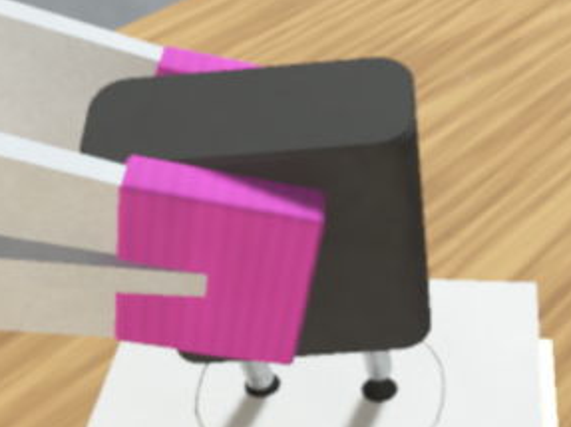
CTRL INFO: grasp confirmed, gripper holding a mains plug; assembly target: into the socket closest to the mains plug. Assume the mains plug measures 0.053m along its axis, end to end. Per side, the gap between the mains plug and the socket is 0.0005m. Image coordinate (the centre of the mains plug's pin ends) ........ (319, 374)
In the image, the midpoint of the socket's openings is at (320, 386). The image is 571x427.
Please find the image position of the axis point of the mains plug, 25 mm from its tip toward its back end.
(292, 273)
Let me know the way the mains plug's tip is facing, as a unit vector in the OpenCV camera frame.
[0.07, 0.52, 0.85]
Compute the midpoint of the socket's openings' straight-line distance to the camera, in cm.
14.7 cm
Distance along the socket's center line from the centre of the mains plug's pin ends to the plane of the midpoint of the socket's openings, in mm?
2.7 mm
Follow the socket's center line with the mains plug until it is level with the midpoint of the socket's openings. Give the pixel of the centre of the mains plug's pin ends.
(321, 386)
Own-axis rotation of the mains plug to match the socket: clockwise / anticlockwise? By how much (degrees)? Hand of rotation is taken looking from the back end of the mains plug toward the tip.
5° clockwise
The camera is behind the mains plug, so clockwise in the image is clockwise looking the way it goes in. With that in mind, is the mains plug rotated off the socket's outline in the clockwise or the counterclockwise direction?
It's rotated off in the counterclockwise direction.
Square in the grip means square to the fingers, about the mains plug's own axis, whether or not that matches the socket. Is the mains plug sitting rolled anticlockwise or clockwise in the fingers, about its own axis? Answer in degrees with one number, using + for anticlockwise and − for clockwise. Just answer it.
-1
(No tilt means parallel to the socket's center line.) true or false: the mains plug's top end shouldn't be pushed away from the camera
false
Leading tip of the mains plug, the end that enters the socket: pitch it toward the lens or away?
Toward the lens
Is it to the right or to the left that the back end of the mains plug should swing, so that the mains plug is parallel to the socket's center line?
Right
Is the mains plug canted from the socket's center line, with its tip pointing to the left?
No
